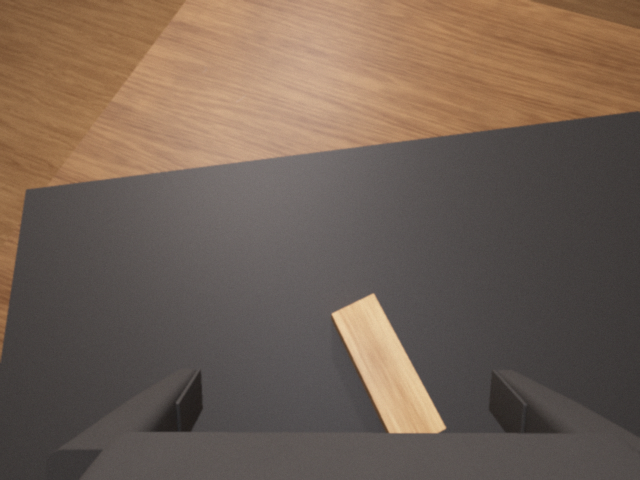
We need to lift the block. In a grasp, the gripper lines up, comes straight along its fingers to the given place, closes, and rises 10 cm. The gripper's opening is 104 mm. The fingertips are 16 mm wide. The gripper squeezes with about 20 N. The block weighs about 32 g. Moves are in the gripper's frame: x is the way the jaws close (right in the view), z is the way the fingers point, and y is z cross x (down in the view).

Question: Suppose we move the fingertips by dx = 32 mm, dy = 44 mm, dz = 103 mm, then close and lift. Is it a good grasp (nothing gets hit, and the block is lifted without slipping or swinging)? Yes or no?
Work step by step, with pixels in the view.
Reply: Open fingertips: (302, 363) and (461, 364)
Their height above the table: 8 mm
Way in: clear.
The fingers overlap it by 17 mm from their tips.
Width at the pads: 44 mm
Once gripped, the pads press on it about 5° from head-on.
Weight: about 32 g
Center of mass: (383, 368)
The pads can hold that.
Answer: Yes

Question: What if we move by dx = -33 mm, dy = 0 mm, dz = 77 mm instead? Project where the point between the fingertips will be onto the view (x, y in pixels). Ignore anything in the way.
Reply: (278, 313)

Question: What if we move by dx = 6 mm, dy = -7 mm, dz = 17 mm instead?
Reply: (358, 349)

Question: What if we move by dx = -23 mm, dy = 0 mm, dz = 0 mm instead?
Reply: (282, 388)

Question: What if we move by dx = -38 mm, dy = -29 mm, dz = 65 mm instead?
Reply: (265, 268)

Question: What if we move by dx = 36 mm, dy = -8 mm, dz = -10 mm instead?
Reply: (456, 385)

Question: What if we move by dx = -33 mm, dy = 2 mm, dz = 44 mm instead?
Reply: (270, 342)

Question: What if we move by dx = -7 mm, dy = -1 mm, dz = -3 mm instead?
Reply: (327, 391)
